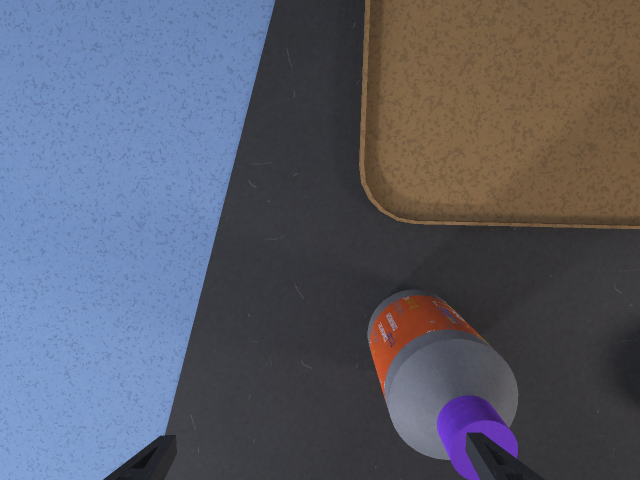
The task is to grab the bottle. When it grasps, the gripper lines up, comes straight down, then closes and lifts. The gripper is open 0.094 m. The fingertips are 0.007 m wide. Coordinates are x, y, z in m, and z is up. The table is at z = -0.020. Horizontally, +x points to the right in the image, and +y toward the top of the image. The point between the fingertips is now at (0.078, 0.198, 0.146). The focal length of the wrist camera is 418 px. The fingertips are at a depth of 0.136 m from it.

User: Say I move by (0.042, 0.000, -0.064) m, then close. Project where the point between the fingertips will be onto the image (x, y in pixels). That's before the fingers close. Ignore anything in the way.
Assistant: (408, 357)

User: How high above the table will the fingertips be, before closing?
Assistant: 0.102 m

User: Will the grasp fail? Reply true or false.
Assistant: true
